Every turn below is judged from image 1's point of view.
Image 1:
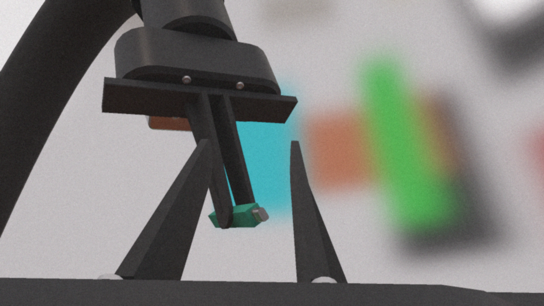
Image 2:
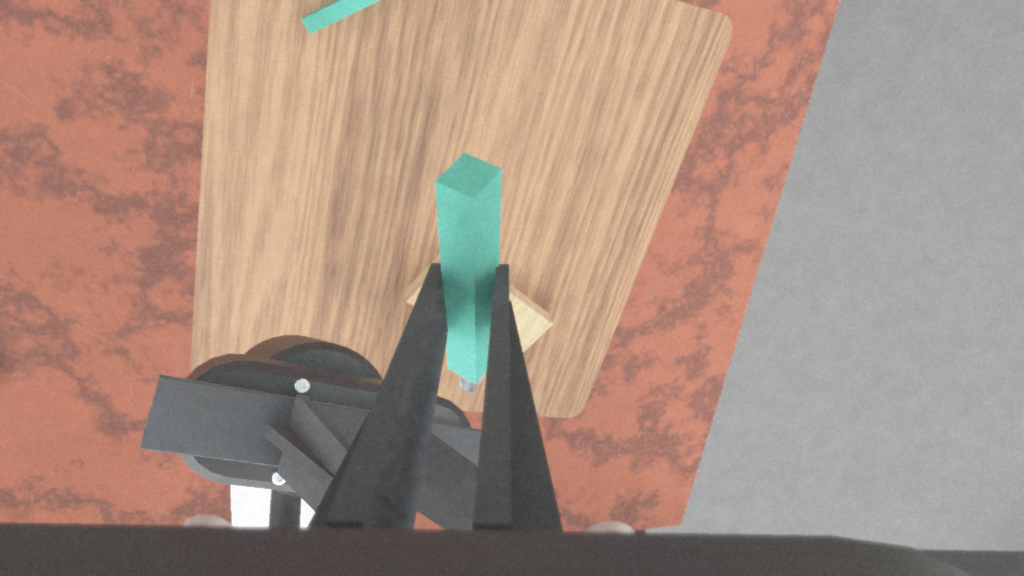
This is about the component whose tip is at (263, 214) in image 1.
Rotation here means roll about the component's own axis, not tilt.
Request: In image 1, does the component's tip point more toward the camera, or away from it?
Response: Toward
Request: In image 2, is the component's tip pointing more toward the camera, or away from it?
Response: Away
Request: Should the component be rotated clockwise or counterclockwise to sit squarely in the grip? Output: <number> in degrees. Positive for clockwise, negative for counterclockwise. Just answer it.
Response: 31
